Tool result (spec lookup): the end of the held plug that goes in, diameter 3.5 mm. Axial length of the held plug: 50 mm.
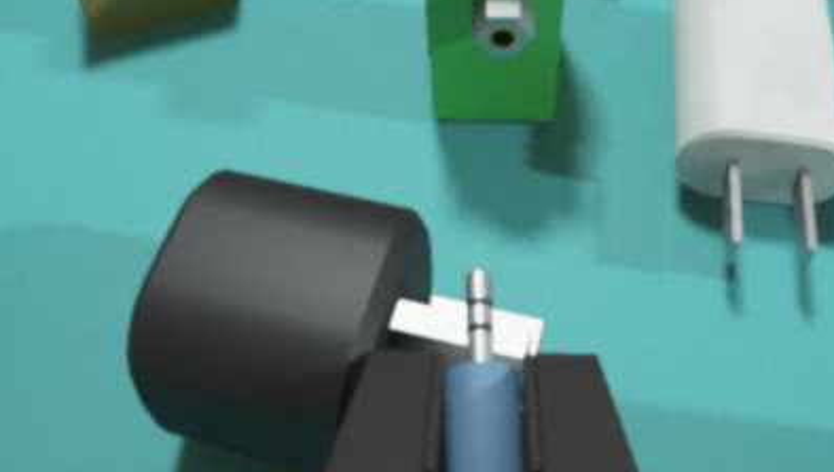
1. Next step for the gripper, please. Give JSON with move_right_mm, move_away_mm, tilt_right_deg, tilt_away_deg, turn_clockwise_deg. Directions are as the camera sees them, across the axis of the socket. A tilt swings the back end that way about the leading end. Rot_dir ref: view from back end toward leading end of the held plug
{"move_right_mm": 3.1, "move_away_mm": -0.5, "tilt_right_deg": -2, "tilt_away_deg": -5, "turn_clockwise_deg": 0}
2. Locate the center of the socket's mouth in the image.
(502, 38)
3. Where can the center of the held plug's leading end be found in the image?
(478, 273)
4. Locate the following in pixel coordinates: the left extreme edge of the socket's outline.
(490, 38)
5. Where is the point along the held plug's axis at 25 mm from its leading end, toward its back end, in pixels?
(483, 461)
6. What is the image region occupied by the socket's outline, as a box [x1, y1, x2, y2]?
[490, 29, 515, 47]
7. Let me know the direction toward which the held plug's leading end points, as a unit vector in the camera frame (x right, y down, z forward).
[-0.02, -0.88, 0.48]
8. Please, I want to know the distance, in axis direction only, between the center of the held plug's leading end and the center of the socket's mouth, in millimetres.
43 mm
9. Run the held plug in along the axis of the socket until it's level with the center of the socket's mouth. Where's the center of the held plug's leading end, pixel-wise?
(482, 40)
